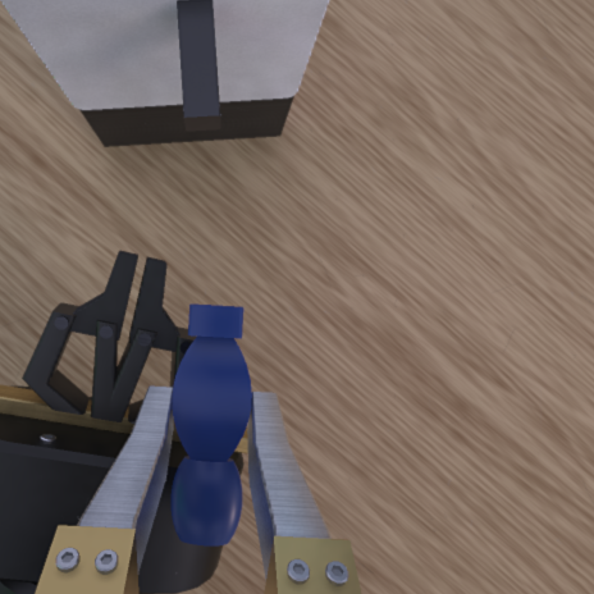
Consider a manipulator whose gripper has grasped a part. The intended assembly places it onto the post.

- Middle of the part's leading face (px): (217, 306)
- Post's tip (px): (202, 123)
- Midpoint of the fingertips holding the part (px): (211, 410)
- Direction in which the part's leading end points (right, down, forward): [0.06, -1.00, 0.06]
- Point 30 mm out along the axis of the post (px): (209, 221)
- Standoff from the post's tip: 55.1 mm
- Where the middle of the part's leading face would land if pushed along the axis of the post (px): (206, 135)
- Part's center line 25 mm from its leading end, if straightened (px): (222, 385)
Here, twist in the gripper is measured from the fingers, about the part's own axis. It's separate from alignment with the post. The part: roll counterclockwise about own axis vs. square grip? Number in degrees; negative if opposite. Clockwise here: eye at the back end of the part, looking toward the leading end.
2
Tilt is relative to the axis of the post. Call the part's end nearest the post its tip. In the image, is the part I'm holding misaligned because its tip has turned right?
Yes
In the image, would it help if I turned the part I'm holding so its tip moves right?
No
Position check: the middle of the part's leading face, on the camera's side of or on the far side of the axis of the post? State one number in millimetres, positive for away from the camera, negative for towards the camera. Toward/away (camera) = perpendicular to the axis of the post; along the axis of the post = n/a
9.7
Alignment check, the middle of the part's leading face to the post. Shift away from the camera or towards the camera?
Towards
